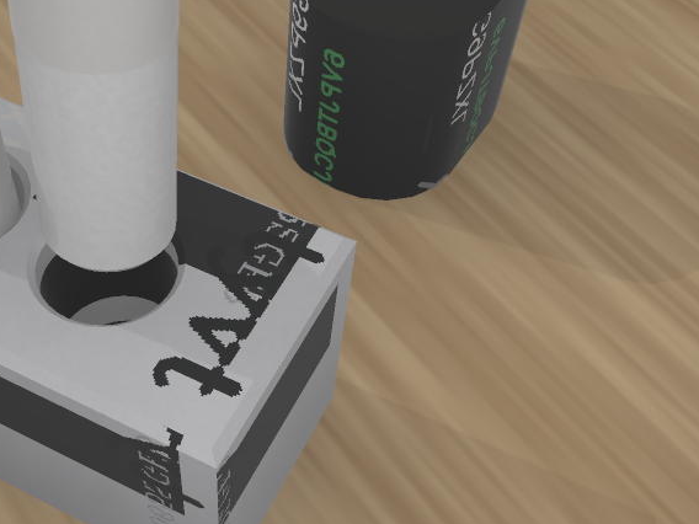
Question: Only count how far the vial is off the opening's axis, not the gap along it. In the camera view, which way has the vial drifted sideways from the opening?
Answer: To the right
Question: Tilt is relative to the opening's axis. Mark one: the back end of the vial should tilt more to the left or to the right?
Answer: left
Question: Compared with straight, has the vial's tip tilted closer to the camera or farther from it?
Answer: Closer to the camera.
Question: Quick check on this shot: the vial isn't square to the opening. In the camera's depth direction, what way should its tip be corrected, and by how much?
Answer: Away from the camera, 3°
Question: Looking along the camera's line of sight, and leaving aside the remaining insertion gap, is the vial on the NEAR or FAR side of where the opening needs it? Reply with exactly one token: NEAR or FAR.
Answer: NEAR
